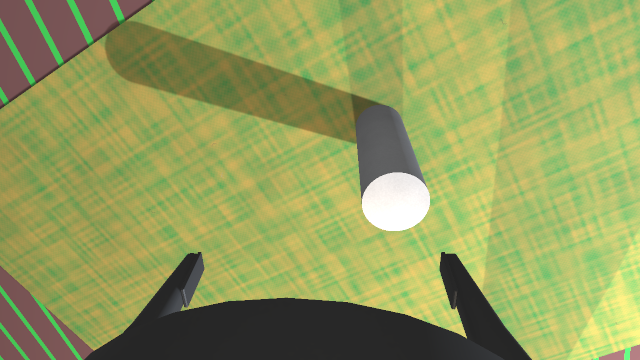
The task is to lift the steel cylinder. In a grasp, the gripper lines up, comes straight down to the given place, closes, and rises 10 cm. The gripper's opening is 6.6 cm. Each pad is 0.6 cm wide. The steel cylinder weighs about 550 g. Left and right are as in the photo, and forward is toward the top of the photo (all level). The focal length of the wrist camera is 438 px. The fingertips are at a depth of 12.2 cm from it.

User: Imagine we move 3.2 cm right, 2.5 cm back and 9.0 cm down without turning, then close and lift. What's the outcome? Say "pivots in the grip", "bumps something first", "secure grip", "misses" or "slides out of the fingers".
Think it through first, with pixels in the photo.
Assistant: Open fingertips: [325, 189] and [462, 188]
Their height above the table: 8.1 cm
Way in: clear.
The fingers overlap it by 1.6 cm from their tips.
Width at the pads: 3.0 cm
Once gripped, the pads press on it head-on.
Weight: about 550 g
Center of mass: [386, 158], 0.2 cm horizontally from the middle of where it's gripped
The pads can hold that.
Answer: secure grip

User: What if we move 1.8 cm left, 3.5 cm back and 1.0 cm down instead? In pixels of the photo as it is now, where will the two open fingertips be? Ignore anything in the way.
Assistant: [172, 322] and [366, 324]

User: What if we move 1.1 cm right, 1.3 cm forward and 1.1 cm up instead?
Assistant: [229, 245] and [504, 245]

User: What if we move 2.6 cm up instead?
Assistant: [170, 332] and [464, 335]

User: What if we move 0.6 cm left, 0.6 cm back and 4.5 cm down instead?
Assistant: [223, 200] and [398, 199]
